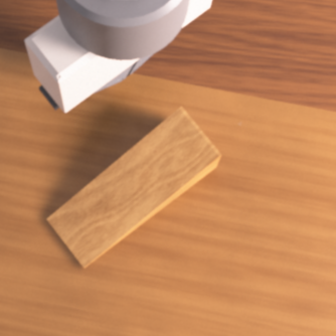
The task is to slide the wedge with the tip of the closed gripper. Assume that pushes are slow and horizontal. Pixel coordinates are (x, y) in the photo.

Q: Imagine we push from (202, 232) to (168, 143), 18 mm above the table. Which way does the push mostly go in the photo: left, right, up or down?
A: up

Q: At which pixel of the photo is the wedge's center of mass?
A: (151, 175)

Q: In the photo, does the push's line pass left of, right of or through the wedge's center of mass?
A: Right of it

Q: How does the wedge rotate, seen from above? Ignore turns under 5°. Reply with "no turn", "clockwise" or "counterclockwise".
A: counterclockwise
